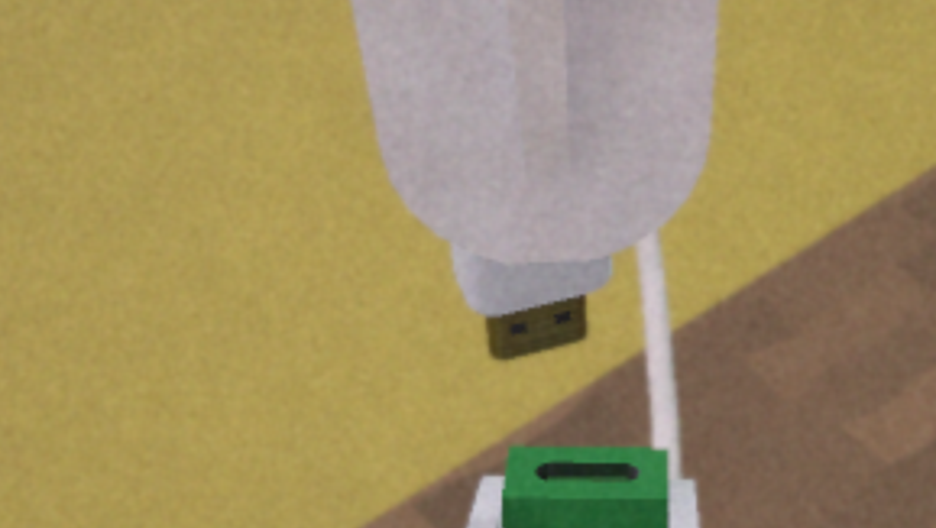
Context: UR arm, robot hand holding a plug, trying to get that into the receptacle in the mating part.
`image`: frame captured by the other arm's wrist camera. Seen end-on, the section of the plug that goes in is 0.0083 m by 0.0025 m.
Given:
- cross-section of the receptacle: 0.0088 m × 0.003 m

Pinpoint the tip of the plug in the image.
x=538, y=344
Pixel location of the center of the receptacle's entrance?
x=587, y=472
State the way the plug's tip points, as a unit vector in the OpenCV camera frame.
[0.03, 0.72, 0.70]
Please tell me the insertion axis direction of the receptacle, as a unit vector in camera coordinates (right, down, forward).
[0.00, 0.86, 0.50]
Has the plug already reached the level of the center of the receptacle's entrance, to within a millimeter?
no
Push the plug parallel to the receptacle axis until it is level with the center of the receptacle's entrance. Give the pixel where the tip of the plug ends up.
x=541, y=462
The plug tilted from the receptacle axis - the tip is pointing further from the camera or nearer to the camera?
further
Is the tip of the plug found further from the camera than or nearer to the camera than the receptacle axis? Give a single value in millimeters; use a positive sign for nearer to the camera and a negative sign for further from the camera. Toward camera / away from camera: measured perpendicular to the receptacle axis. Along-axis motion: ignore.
-1.7
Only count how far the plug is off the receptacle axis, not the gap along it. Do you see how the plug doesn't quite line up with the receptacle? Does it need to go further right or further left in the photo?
It needs to go further right.
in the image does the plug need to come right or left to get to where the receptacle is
right
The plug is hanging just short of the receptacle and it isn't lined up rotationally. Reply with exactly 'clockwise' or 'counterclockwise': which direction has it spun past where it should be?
counterclockwise
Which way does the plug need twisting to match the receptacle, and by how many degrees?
Clockwise, 21°
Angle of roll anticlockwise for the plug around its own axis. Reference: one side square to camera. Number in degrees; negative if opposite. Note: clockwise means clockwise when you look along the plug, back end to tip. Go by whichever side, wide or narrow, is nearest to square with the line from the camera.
15
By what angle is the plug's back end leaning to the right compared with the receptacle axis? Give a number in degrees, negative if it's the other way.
-2
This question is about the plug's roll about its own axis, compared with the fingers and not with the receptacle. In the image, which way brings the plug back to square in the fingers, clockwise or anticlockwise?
clockwise
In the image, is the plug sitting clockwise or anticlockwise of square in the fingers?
anticlockwise
